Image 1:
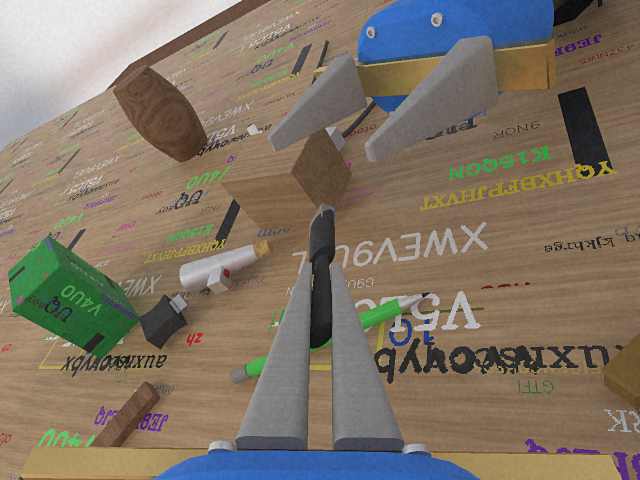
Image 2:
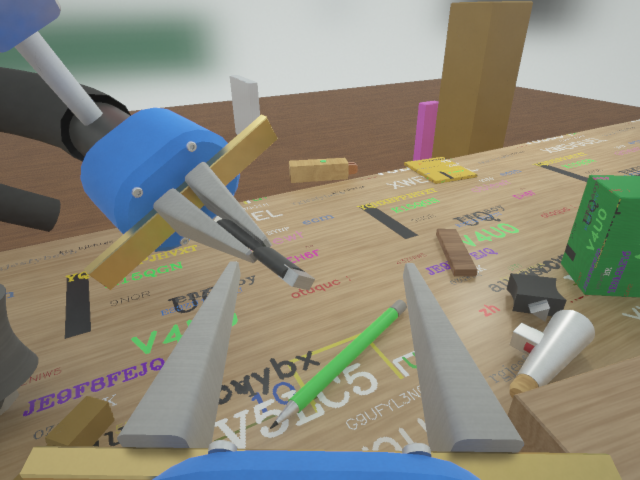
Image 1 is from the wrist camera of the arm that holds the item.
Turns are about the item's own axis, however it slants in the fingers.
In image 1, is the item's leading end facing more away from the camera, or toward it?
Away

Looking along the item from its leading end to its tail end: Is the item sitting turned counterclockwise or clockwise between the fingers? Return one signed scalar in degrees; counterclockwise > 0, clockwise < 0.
25.4

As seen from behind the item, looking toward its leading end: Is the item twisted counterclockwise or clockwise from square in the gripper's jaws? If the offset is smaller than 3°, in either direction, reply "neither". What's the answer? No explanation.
Clockwise

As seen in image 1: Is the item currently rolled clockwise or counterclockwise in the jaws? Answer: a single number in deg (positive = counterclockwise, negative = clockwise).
-25.4
